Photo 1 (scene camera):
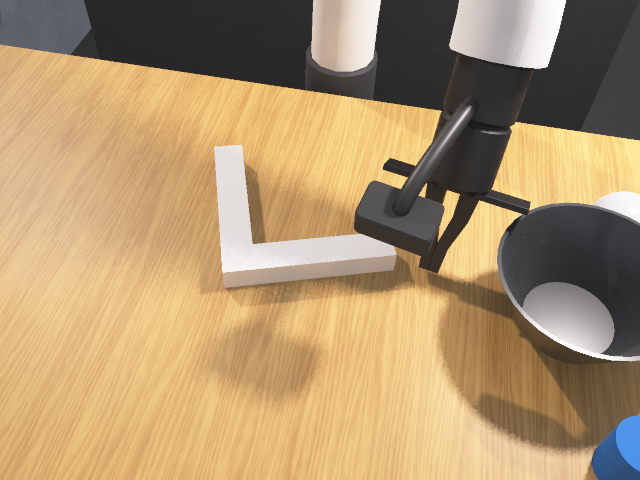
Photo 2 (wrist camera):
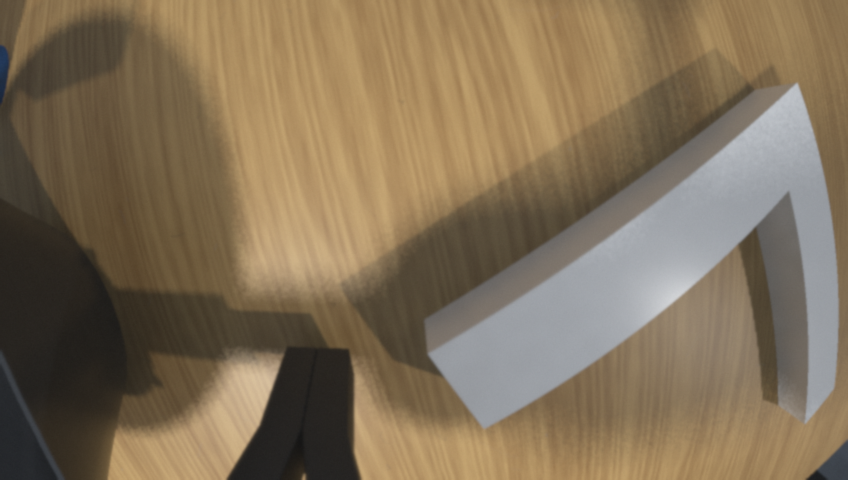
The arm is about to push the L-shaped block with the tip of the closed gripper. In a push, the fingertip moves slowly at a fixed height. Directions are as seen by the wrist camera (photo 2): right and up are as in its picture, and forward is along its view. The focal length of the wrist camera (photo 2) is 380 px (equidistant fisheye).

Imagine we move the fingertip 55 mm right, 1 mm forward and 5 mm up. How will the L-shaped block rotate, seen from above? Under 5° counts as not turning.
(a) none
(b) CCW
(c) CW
a
